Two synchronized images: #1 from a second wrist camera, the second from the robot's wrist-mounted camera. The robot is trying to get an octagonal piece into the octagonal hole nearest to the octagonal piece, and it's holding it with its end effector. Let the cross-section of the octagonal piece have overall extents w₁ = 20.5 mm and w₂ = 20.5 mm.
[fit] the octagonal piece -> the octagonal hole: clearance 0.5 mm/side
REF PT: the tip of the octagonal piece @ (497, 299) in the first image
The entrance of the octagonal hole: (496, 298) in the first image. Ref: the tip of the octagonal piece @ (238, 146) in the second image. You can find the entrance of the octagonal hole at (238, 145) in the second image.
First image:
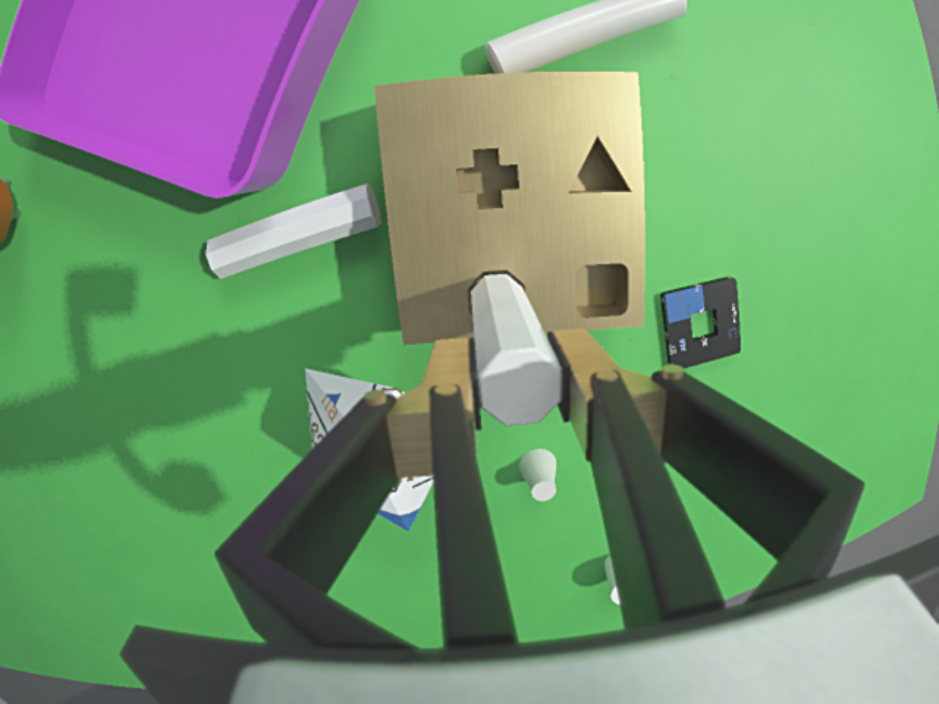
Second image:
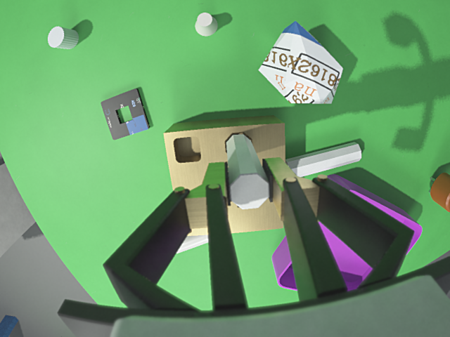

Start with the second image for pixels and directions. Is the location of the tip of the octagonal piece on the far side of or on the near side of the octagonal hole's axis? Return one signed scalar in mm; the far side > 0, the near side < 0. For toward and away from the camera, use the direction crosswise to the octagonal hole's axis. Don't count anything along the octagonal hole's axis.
0
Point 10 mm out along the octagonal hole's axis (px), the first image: (498, 305)
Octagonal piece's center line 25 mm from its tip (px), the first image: (501, 316)
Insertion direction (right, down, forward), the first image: [-0.01, -0.36, 0.93]
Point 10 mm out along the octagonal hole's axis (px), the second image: (239, 148)
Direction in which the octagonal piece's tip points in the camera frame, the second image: [-0.01, -0.36, 0.93]
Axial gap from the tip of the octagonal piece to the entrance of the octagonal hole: 2 mm
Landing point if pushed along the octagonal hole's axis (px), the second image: (238, 145)
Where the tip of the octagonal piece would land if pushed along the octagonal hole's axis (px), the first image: (496, 298)
